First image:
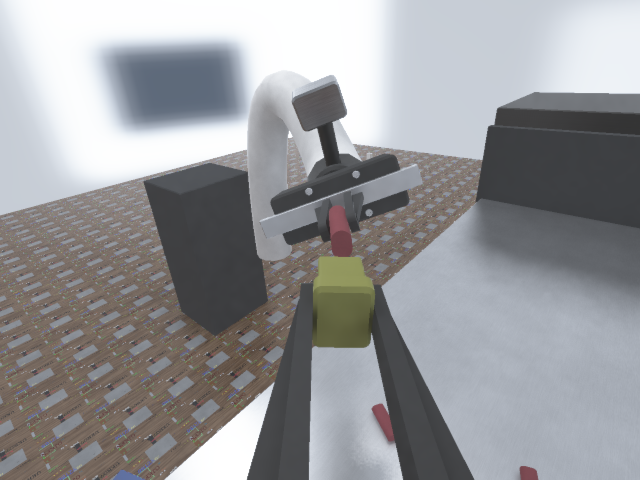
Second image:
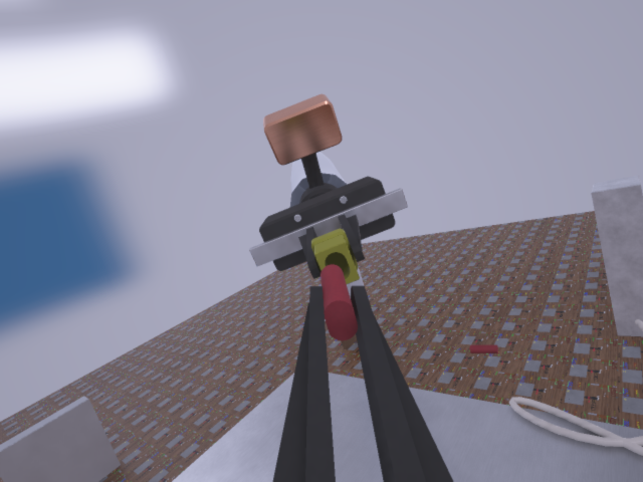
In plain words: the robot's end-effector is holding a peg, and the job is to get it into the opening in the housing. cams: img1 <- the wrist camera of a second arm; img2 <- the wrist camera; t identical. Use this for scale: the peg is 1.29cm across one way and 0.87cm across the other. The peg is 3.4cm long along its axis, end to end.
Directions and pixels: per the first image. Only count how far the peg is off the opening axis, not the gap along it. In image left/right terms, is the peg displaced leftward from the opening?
No

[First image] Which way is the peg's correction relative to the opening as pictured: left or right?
Left

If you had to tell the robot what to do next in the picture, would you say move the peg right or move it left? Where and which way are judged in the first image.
I'd say move it left.

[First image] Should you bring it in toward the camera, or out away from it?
Out away from it

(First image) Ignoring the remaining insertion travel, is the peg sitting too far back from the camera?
No.
